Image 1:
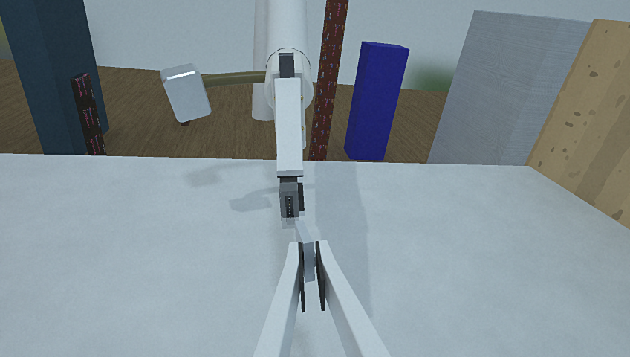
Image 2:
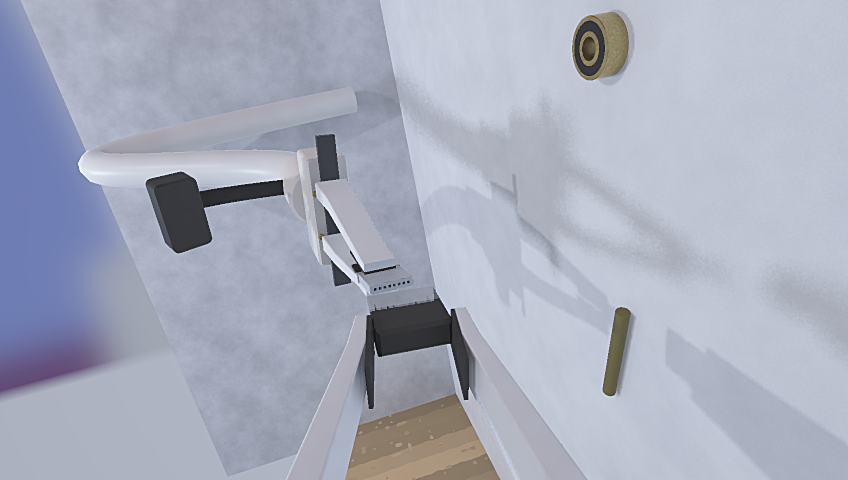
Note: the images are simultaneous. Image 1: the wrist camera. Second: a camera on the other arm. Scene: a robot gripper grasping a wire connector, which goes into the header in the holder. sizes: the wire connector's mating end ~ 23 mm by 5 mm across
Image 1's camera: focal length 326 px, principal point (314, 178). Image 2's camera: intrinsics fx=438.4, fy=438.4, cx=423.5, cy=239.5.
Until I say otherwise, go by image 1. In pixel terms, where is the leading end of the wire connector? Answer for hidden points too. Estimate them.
(299, 237)

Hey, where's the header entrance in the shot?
(289, 210)

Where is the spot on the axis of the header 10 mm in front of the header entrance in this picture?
(289, 219)

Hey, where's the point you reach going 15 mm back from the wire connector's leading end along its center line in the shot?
(305, 252)

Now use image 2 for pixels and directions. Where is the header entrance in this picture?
(401, 302)

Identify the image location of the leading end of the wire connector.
(392, 285)

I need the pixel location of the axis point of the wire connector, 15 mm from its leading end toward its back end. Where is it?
(383, 277)

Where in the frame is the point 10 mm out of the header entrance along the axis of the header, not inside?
(396, 291)

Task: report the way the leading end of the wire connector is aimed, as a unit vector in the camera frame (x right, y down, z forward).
[0.37, 0.18, -0.91]

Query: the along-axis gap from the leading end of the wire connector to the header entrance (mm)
26.7

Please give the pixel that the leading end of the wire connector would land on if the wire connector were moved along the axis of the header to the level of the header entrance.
(403, 313)

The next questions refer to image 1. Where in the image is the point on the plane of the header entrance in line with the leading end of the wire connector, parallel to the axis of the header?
(298, 211)

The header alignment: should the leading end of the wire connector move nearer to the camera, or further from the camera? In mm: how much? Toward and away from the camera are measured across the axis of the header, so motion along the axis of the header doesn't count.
0.6 mm nearer

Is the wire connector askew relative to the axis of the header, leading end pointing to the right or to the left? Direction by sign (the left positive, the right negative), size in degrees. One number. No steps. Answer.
10

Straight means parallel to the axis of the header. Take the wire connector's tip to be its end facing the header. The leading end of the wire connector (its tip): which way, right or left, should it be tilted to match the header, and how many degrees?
Right, 10°

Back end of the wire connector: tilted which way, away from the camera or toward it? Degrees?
Toward the camera, 8°

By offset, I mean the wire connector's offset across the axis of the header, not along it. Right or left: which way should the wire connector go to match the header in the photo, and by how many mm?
Left, 5.7 mm

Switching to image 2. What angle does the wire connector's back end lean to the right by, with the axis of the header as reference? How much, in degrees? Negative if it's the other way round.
-10

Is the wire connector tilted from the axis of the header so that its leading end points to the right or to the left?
right
